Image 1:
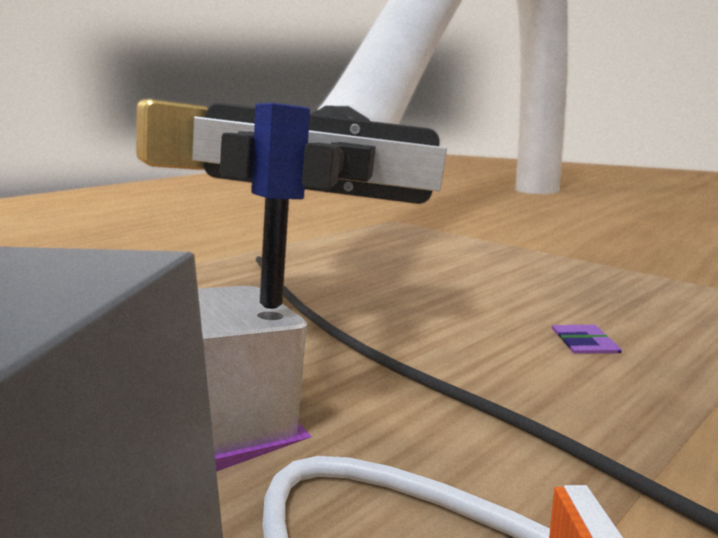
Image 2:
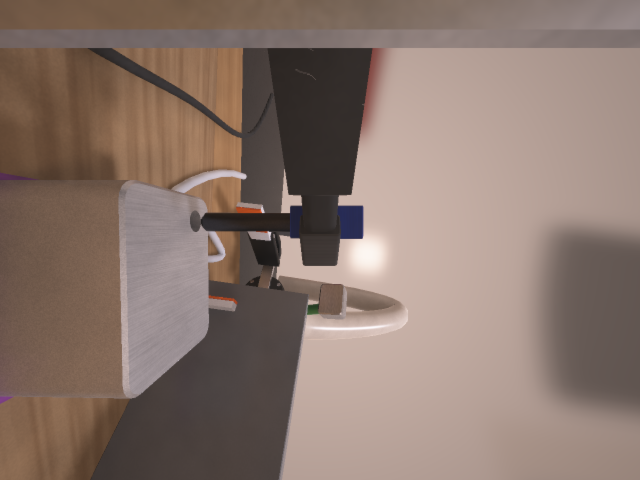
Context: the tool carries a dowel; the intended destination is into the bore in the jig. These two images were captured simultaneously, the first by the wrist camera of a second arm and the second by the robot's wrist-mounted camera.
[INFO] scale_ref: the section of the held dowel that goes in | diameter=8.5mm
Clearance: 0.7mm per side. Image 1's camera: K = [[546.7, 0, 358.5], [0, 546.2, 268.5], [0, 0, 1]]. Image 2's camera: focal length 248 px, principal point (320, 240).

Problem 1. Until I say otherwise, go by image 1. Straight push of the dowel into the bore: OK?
Yes. It's lined up and straight, so slide it straight in.
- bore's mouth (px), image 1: (270, 315)
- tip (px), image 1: (270, 306)
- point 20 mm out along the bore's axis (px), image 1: (274, 263)
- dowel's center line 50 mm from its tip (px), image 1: (278, 169)
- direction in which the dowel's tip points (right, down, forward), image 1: [-0.09, 0.97, 0.21]
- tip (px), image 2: (203, 221)
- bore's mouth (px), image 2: (195, 221)
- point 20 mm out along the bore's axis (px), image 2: (239, 221)
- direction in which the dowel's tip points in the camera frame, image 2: [-1.00, -0.01, 0.04]
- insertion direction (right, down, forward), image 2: [-1.00, 0.00, 0.02]
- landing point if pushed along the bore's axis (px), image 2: (196, 221)
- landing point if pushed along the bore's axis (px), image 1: (270, 316)
